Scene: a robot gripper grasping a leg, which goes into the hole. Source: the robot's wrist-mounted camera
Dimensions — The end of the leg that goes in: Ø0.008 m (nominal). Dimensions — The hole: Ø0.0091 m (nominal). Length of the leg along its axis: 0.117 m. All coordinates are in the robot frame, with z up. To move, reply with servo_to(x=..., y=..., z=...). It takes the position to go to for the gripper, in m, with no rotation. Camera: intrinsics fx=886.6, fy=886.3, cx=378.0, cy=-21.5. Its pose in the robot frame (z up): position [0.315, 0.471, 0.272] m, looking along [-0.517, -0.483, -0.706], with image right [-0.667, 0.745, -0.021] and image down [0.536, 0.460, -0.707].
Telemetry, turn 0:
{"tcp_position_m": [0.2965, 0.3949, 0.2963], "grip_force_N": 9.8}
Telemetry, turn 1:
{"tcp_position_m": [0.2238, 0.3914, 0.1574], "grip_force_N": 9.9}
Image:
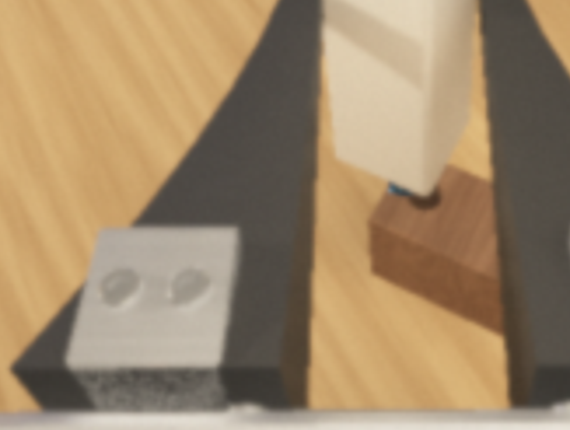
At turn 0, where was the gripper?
[0.2965, 0.3949, 0.2963]
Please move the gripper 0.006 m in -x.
servo_to(x=0.2178, y=0.3914, z=0.1574)
